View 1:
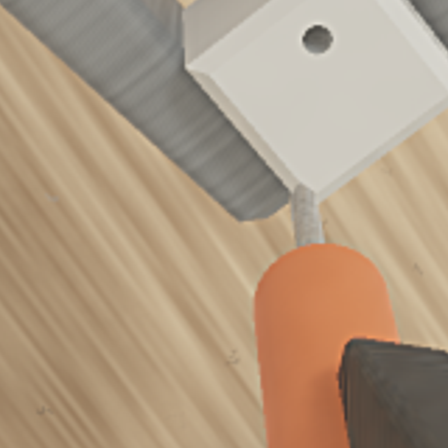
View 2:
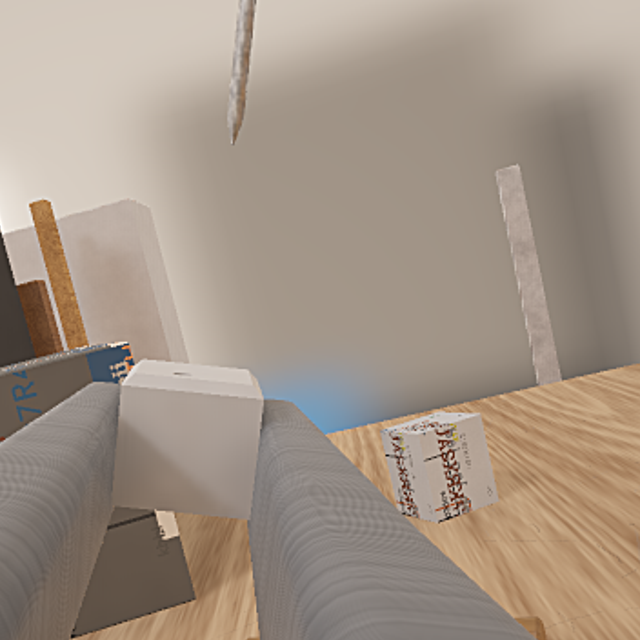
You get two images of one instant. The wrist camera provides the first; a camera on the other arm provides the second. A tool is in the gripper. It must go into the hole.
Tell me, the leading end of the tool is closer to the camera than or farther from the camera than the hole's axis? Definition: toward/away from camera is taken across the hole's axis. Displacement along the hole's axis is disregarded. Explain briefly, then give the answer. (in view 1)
View 1: tip at (300, 184), hole at (317, 39)
View 2: tip at (232, 144), hole at (182, 374)
Let g be the gap along the axis, d the offset away from view 1's camera, and s the offset to the right in view 1
s ≈ -3.6 mm
In view 1 it looks 10.2 mm out along the axis: 0.33 g + 0.94 d + 0.03 s = 10.2
In view 2 it looks 29.1 mm out along the axis: 0.99 g + 0.12 d + 0.06 s = 29.1
Solving: g = 29.5 mm, d = 0.6 mm
So: Farther
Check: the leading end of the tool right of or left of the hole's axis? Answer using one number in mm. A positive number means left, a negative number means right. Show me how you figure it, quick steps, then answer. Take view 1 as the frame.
Tip at (300, 184), hole at (317, 39)
Gap along the axis ≈ 29.5 mm
Pushed straight in, it lands at (278, 55)
Its miss has a component of 41.6 px left
Scale that way ≈ 11.5 px/mm
Offset = 41.6 / 11.5 = 3.6 mm
So: 3.6
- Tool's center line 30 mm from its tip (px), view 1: (330, 363)
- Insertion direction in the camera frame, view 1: [0.00, -0.49, 0.87]
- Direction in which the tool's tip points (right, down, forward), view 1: [0.00, -0.49, 0.87]
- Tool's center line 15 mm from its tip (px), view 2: (245, 17)
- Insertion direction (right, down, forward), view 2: [-0.10, 0.97, 0.20]
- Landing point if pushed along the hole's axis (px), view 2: (208, 377)
